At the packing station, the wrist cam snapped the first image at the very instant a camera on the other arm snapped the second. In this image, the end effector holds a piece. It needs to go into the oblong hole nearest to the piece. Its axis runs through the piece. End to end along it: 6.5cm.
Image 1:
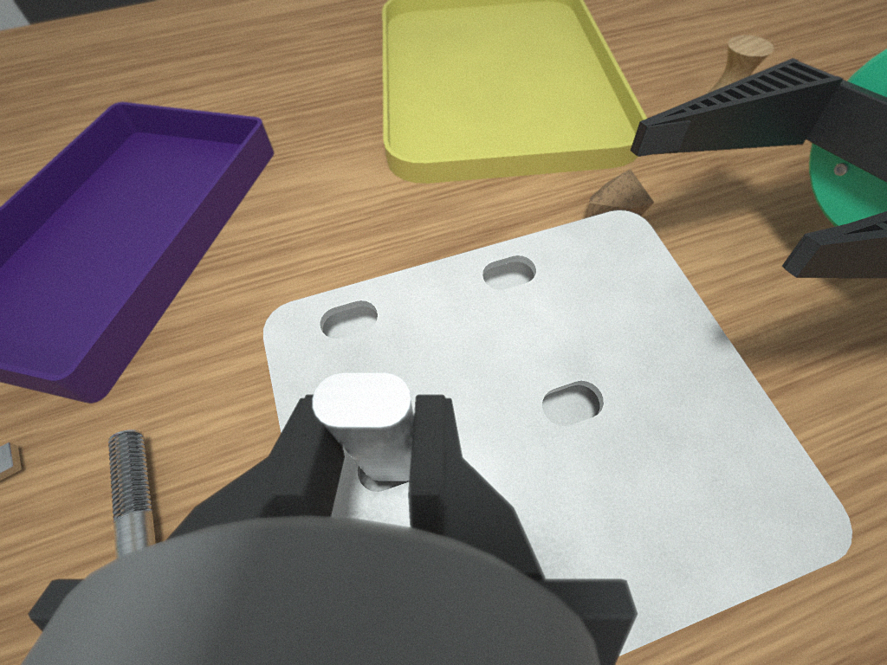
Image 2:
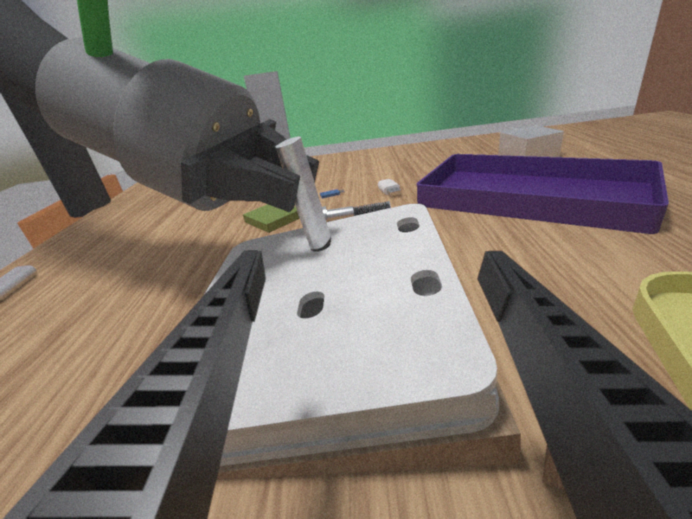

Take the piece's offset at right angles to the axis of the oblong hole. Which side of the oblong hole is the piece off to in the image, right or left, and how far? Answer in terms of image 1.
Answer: Right, 0.9 mm
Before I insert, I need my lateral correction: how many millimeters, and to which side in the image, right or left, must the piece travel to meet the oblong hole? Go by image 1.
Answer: 0.9 mm, left
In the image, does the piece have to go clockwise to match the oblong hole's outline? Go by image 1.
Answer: No.
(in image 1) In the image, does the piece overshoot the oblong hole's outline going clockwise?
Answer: Yes.
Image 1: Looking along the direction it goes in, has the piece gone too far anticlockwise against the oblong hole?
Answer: No
